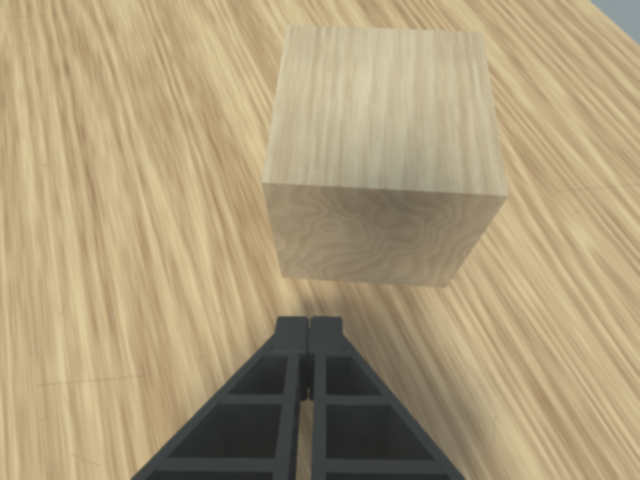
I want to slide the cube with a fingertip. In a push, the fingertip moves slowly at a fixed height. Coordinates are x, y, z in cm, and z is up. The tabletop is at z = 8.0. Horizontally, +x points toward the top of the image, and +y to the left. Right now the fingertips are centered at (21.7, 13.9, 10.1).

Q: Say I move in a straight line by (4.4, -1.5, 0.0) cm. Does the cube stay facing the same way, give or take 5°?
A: Yes.

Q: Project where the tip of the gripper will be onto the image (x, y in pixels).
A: (354, 217)

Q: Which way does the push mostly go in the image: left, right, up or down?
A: up

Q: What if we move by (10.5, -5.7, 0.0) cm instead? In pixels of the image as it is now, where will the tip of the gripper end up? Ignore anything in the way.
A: (448, 92)

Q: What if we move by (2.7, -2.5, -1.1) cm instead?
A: (381, 272)
